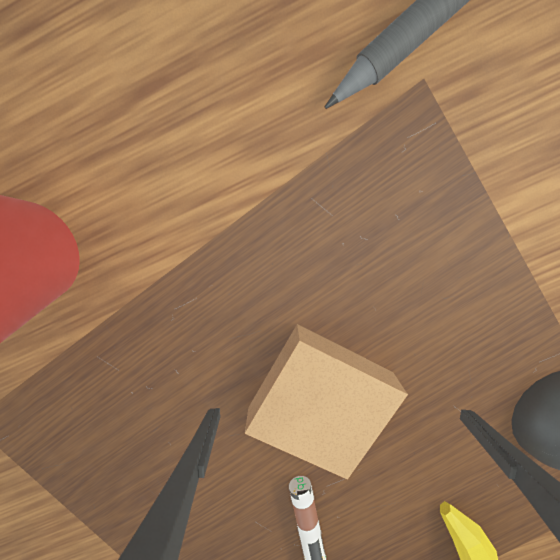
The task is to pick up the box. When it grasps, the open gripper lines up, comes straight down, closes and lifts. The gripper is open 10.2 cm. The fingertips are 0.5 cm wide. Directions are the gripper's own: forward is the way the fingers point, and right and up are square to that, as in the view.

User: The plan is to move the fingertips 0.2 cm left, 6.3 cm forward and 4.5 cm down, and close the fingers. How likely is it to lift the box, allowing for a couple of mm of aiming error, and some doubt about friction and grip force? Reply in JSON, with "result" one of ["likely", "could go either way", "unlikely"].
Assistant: {"result": "likely"}

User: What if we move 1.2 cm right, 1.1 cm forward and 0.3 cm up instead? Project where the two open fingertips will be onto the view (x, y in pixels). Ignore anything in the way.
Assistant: (250, 392) and (474, 393)

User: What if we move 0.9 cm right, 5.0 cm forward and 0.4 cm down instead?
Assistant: (251, 363) and (427, 364)
